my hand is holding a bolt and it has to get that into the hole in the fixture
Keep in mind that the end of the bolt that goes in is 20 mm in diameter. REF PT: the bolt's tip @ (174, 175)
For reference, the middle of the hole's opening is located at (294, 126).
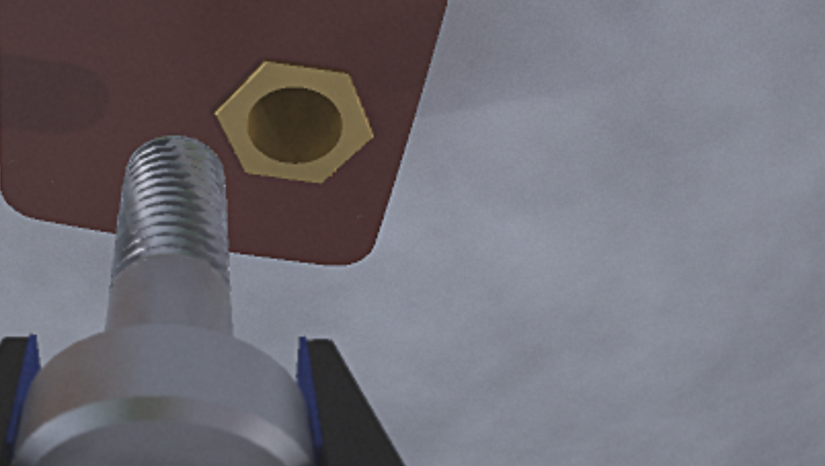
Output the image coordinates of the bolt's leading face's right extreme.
(220, 178)
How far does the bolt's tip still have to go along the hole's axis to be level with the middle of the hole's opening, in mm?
25.4 mm
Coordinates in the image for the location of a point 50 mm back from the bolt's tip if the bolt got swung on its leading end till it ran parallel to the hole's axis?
(133, 376)
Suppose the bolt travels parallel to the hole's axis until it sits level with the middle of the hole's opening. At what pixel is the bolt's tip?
(189, 102)
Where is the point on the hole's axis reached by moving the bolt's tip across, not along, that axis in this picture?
(291, 202)
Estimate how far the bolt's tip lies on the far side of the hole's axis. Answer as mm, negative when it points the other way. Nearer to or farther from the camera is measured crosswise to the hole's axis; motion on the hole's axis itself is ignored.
-3.4
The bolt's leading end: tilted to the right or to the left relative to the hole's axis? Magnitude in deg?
left, 6°
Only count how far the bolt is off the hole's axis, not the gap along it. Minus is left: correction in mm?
23.6 mm
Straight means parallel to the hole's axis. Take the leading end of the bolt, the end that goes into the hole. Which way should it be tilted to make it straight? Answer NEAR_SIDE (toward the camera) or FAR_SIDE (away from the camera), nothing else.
NEAR_SIDE
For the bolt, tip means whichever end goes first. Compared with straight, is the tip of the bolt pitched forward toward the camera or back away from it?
The tip is pitched back away from the camera.
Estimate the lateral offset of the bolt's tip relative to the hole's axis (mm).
23.9 mm
